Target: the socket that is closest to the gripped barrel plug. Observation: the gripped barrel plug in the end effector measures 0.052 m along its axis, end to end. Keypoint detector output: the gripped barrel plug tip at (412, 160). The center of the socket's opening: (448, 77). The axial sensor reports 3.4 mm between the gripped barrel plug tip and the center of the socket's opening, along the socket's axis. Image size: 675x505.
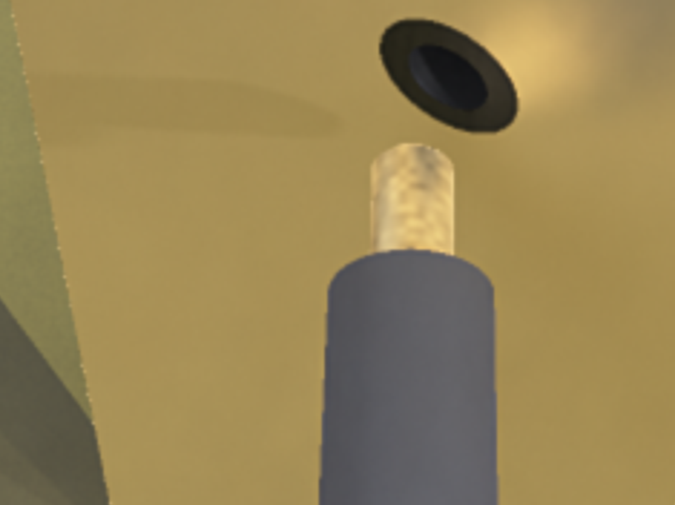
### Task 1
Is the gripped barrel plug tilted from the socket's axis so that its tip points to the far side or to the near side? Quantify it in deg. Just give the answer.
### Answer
12° to the far side
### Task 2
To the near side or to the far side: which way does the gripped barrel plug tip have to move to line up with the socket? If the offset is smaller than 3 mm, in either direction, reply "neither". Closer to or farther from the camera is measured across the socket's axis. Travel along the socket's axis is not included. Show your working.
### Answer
Tip at (412, 160), socket at (448, 77)
Gap along the axis ≈ 3.4 mm
Pushed straight in, it lands at (436, 125)
Its miss has a component of 46.4 px to the far side
Scale that way ≈ 8.09 px/mm
Offset = 46.4 / 8.09 = 5.7 mm
So: near side
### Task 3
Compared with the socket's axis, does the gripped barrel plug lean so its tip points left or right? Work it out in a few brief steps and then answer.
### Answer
Tip at (412, 160)
20 mm back along its center line: (409, 417)
If it were straight, that would be at (259, 385)
The difference has a component of 140.2 px right
At about 15.98 px/mm, that's 140.2 / 15.98 = 8.8 mm
Its tail end leans asin(8.8 / 20) = 26° that way, so its tip points left
So: left
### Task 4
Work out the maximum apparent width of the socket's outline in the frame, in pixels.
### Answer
89
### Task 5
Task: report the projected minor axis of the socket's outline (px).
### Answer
50
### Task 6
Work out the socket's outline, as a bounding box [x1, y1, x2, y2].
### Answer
[409, 44, 488, 109]
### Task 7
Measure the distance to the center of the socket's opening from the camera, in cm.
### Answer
12.1 cm
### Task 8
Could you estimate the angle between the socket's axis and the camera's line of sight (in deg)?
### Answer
56
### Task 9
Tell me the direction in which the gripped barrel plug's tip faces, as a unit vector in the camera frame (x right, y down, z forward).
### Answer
[0.02, -0.83, 0.55]
